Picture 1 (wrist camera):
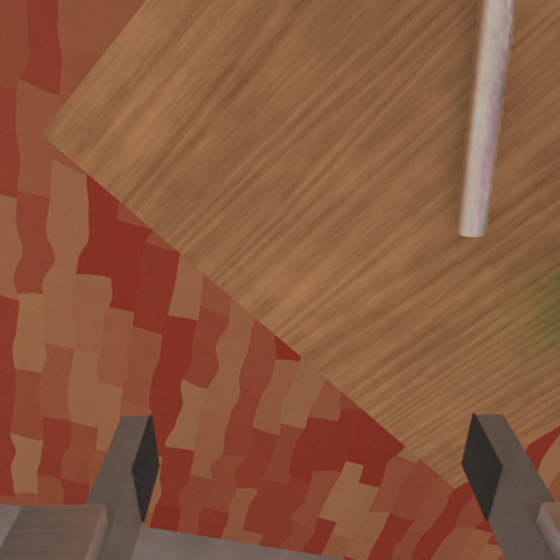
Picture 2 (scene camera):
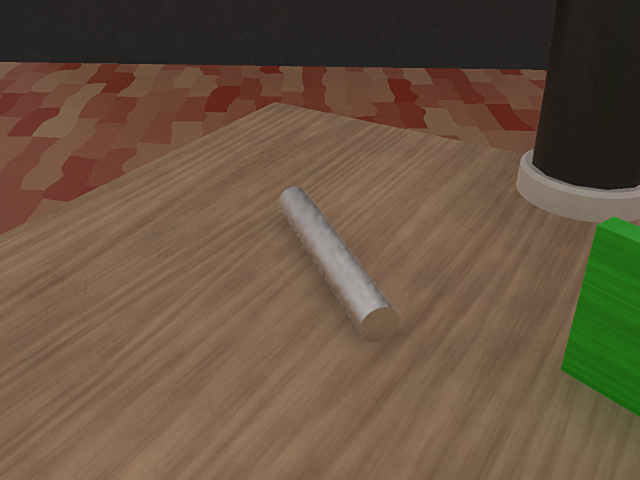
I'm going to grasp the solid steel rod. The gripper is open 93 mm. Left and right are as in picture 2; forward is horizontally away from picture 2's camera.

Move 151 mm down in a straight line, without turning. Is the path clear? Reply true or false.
true
